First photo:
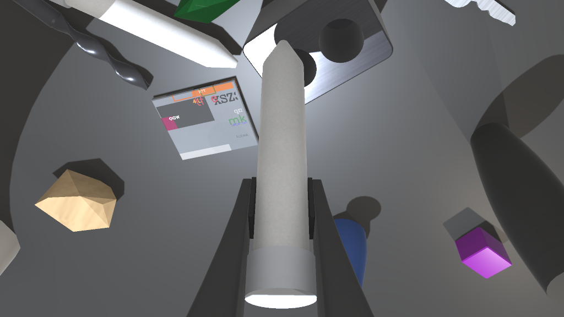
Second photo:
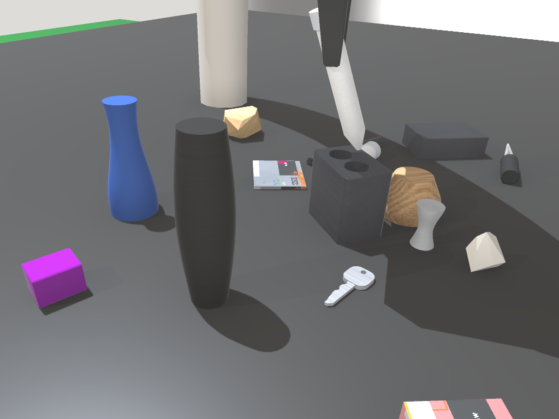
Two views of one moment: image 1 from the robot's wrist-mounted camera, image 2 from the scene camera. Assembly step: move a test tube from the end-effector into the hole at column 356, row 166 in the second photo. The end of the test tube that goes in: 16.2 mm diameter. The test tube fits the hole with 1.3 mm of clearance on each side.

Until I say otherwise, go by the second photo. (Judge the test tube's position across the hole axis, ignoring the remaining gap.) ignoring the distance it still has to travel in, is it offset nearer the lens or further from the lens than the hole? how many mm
further from the lens, 24.0 mm

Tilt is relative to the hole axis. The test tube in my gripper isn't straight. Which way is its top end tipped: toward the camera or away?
Toward the camera.

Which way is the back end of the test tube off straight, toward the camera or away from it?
Toward the camera, by 4°.

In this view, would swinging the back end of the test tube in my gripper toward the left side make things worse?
Yes
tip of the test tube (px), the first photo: (283, 43)
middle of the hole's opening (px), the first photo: (341, 41)
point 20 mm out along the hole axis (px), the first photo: (342, 59)
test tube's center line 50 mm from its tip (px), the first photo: (282, 139)
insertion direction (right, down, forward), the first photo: [0.09, -0.58, 0.81]
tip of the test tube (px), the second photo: (358, 149)
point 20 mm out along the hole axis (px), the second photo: (360, 140)
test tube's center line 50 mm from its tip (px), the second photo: (343, 86)
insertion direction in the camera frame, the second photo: [-0.04, 0.86, 0.50]
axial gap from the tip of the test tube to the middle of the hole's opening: 4.1 mm
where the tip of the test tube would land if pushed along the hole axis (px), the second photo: (358, 154)
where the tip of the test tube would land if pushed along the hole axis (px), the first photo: (284, 40)
